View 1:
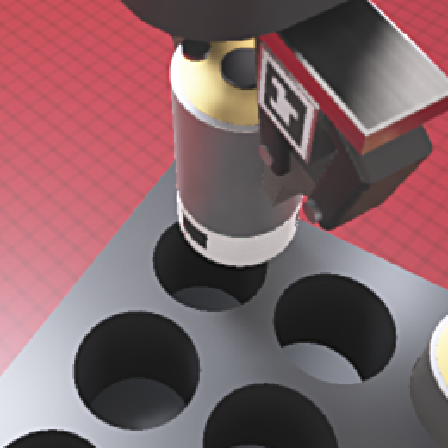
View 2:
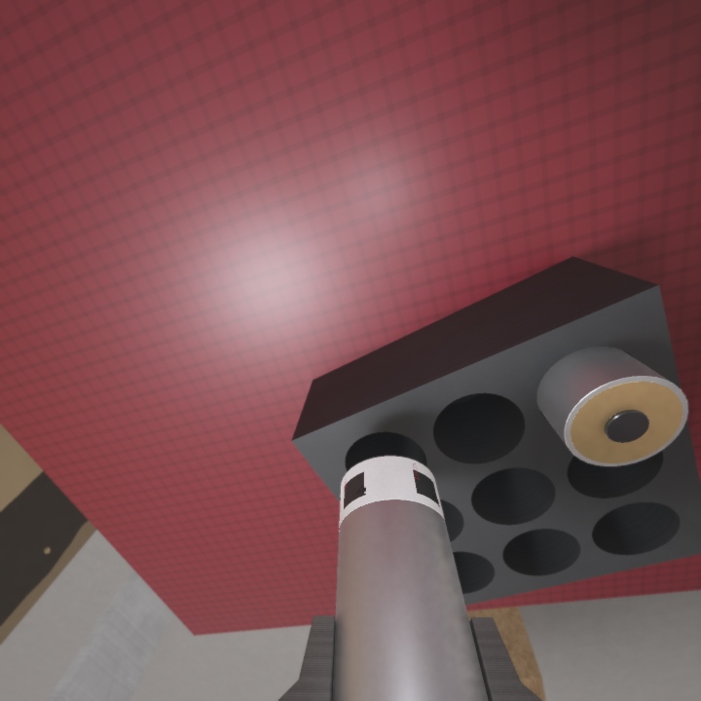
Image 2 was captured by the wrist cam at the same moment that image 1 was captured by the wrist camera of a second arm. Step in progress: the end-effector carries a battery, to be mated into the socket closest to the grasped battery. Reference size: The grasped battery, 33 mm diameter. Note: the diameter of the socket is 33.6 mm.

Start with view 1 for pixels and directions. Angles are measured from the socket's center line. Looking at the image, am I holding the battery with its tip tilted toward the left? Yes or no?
No

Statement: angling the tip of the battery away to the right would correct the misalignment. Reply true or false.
false

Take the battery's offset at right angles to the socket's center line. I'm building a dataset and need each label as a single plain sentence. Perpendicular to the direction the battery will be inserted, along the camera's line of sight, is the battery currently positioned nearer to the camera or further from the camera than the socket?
It is positioned further from the camera.

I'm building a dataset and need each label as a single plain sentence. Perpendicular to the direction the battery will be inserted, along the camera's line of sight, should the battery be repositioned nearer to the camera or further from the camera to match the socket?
It should be repositioned nearer to the camera.

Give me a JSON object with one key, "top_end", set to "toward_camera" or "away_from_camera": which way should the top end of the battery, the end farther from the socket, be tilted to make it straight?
{"top_end": "away_from_camera"}

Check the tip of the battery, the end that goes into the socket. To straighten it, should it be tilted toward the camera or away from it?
Toward the camera

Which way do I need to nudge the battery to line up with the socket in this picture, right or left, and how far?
Left, 6 mm

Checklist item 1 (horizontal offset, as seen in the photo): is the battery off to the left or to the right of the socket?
Right

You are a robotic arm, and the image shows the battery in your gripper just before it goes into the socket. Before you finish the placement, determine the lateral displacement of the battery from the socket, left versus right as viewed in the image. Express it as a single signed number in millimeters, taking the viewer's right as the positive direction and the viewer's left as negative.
+6 mm
